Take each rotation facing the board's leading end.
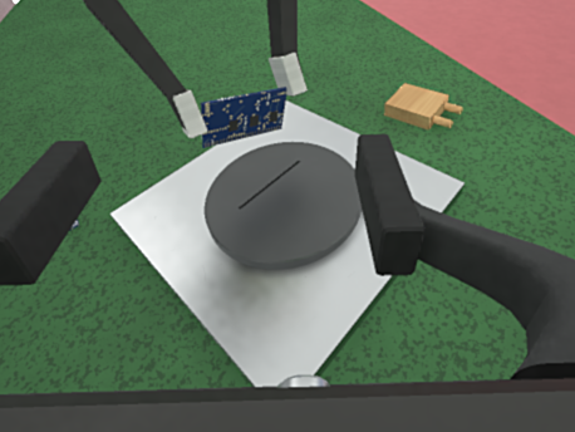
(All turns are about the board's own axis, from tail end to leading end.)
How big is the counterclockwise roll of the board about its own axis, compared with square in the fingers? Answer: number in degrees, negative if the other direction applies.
3
